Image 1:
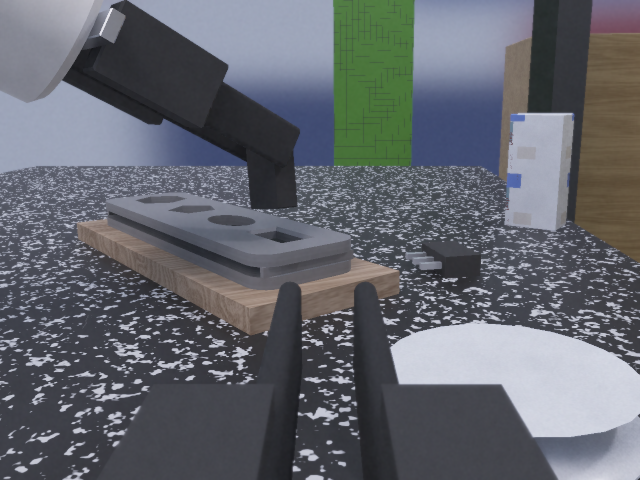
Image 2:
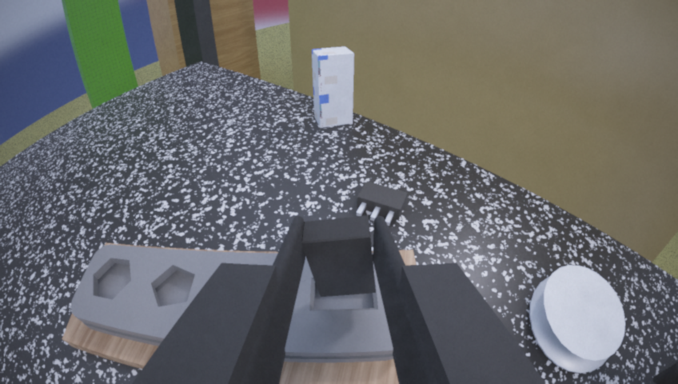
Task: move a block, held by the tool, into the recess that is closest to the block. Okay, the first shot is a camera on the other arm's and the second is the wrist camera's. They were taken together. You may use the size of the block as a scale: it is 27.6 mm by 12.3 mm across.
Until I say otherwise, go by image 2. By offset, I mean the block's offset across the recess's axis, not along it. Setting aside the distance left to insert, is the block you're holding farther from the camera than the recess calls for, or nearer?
Nearer
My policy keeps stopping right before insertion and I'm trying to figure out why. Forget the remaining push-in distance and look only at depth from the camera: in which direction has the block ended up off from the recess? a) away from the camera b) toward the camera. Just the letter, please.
b
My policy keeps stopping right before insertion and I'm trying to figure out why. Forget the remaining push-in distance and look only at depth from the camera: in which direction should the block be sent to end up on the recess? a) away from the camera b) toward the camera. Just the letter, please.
a
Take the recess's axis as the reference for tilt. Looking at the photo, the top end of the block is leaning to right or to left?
left
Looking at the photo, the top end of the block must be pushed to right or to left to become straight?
right
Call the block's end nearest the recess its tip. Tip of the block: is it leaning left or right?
Right.
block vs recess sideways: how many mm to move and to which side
2 mm, left
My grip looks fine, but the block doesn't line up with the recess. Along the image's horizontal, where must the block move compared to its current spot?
To the left of it.
